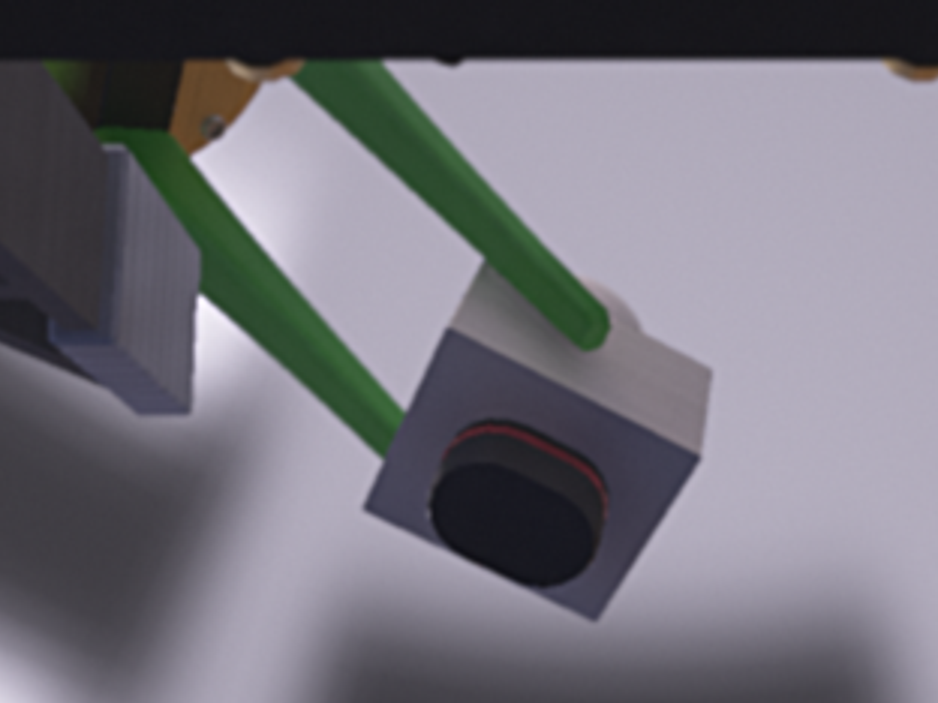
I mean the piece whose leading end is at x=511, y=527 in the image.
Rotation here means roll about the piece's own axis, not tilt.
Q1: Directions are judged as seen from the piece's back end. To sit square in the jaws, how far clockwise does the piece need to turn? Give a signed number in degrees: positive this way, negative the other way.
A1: 3
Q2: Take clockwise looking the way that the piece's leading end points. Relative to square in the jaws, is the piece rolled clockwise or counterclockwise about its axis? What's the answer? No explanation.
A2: counterclockwise
